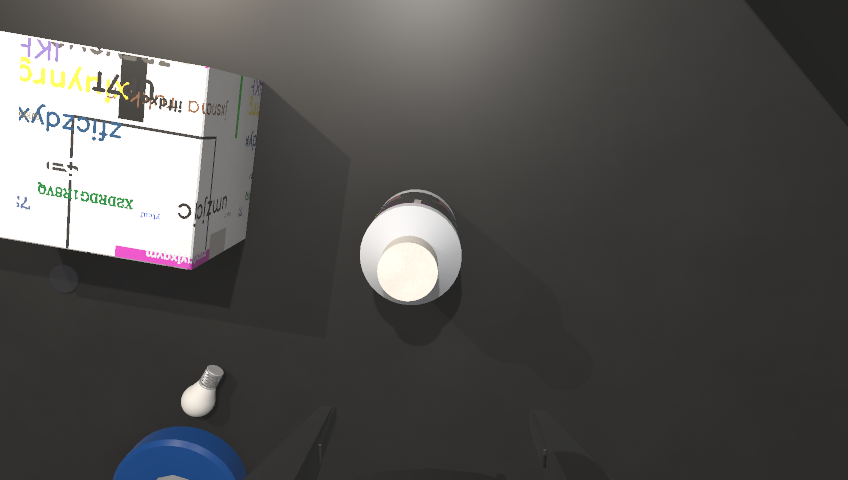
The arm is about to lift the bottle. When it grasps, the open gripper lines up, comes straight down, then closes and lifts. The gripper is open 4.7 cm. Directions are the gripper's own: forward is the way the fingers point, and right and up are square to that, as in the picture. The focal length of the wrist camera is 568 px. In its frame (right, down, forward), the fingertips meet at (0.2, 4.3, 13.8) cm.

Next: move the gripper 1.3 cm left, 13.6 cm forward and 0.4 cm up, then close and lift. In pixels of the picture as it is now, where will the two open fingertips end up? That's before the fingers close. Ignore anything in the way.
(358, 263) and (457, 264)

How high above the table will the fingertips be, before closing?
9.8 cm

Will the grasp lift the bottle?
Yes.
